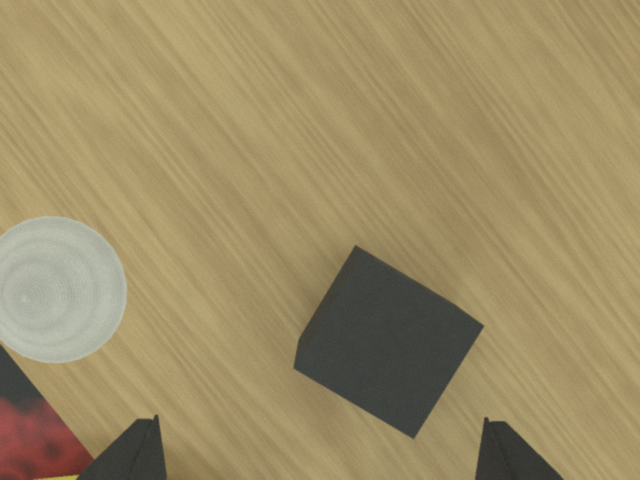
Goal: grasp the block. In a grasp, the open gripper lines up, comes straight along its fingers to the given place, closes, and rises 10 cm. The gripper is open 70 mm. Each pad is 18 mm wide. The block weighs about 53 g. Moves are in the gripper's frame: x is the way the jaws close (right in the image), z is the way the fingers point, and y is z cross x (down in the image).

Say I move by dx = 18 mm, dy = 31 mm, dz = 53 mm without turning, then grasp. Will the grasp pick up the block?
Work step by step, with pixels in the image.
Open fingertips: [271, 398] and [481, 399]
Their height above the table: 16 mm
Way in: clear.
The fingers overlap it by 20 mm from their tips.
They meet a corner or a slope.
That's too steep for friction to hold.
Answer: No

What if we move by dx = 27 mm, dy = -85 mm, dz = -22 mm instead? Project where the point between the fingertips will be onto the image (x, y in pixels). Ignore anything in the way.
[545, 46]
